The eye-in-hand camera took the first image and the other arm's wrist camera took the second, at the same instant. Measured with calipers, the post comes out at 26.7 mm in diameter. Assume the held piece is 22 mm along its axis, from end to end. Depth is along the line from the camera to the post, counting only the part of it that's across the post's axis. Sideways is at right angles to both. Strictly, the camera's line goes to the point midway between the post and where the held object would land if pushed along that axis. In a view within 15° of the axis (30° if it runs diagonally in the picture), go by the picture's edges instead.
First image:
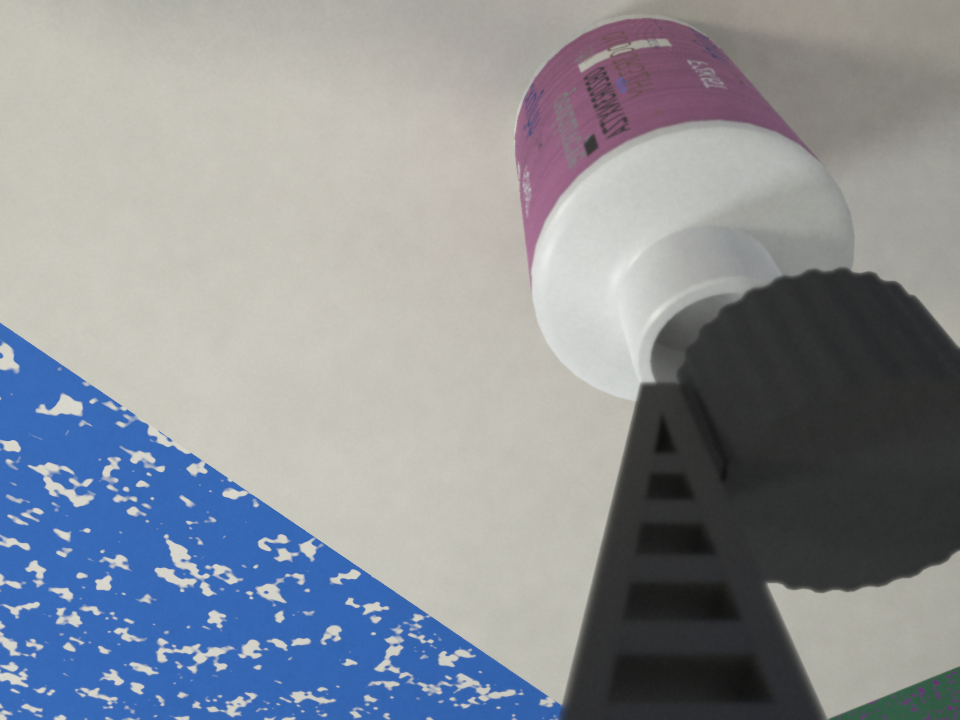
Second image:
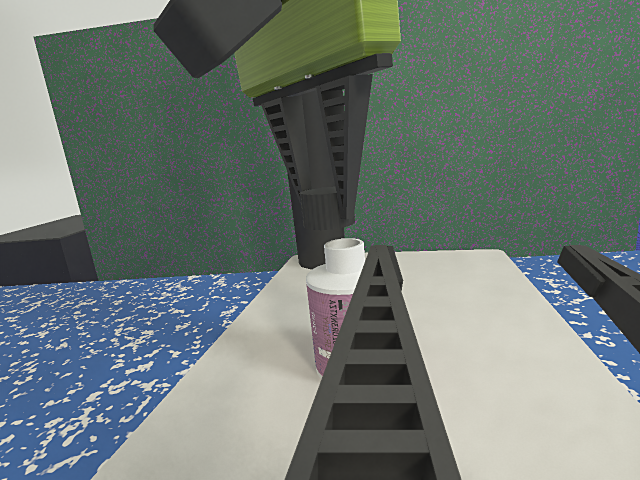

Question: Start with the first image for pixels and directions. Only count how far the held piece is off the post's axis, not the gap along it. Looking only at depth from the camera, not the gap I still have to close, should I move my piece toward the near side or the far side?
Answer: Toward the far side.
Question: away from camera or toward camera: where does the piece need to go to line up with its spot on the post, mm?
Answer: away from camera, 2 mm
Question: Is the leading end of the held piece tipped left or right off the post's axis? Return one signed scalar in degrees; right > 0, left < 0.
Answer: 0.0
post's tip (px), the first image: [721, 353]
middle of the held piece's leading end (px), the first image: [802, 378]
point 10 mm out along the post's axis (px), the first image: [738, 393]
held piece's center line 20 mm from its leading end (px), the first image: [858, 481]
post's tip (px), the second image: [343, 243]
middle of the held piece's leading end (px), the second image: [329, 223]
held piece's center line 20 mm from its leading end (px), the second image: [326, 193]
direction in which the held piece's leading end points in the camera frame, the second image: [0.09, 0.96, 0.25]
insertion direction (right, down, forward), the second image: [0.09, 0.96, 0.25]
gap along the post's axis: 14 mm
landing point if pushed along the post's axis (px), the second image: [331, 243]
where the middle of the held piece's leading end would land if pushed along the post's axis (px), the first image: [772, 322]
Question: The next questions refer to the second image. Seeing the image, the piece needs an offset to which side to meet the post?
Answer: The right
